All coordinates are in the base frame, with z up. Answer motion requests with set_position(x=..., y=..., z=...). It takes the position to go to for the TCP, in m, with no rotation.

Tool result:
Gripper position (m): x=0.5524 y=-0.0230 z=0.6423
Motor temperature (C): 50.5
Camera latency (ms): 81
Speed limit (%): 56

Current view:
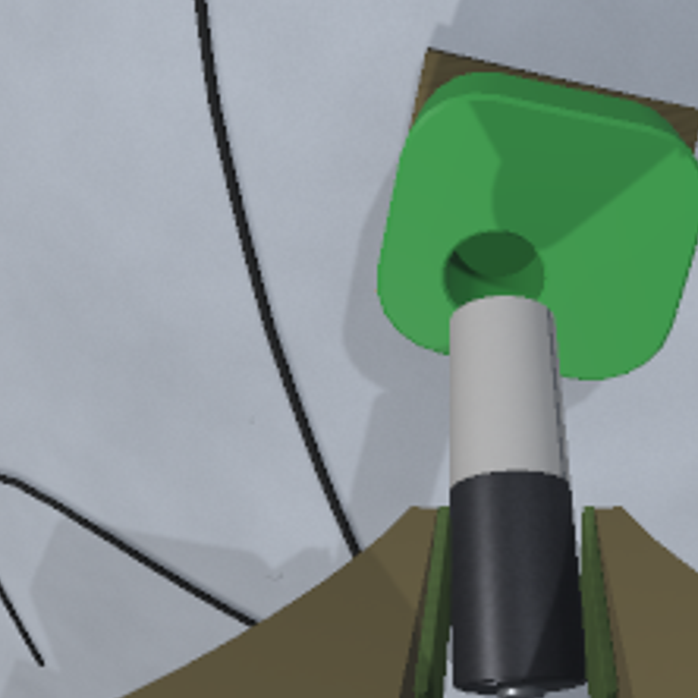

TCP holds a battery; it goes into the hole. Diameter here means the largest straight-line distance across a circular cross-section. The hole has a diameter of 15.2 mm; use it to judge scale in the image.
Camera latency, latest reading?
81 ms
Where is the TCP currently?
x=0.5524 y=-0.0230 z=0.6423
